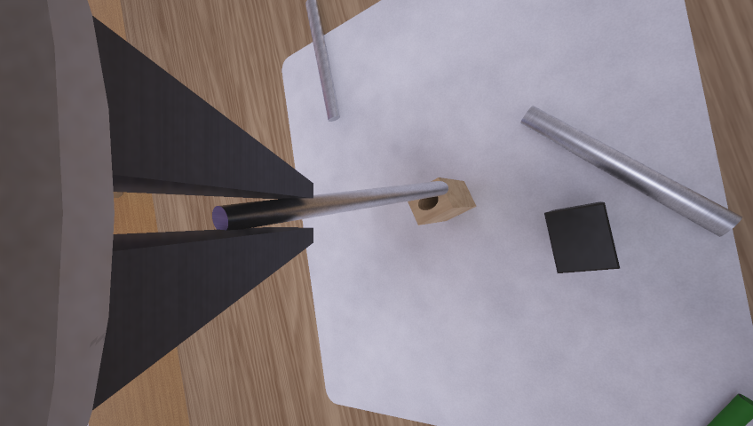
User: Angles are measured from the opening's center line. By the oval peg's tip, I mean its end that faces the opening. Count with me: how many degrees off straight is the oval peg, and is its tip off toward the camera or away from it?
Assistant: 12 degrees, toward the camera.
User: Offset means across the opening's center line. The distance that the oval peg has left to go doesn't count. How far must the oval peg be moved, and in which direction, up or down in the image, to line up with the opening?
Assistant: 5.8 mm down
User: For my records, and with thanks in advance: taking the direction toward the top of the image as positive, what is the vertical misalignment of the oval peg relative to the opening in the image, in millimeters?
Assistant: +5.8 mm
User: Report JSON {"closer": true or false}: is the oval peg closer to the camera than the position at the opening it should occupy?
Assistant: {"closer": true}
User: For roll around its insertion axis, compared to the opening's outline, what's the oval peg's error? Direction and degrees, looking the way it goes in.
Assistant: Clockwise 25°
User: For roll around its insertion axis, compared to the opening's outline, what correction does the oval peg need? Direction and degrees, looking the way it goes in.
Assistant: Counterclockwise 25°
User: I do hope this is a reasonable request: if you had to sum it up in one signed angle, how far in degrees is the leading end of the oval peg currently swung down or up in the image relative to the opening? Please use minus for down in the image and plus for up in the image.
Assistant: +6°
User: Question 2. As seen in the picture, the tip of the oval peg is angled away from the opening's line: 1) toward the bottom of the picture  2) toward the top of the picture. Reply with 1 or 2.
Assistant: 2
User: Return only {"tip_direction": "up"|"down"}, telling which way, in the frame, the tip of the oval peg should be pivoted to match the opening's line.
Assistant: {"tip_direction": "down"}
